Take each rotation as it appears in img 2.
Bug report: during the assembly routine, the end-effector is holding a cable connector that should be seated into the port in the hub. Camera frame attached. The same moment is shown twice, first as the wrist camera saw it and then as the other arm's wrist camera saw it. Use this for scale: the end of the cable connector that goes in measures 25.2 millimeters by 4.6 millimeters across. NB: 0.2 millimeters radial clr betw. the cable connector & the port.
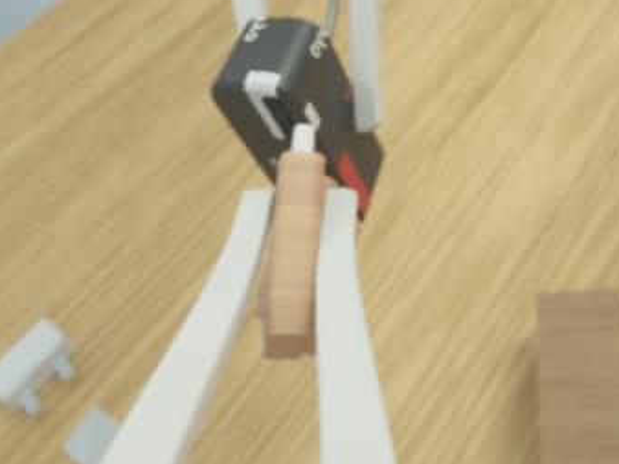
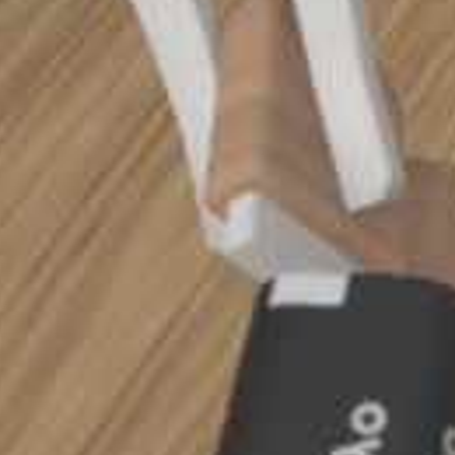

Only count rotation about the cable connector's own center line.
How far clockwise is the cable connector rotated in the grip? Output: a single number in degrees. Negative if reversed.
-11
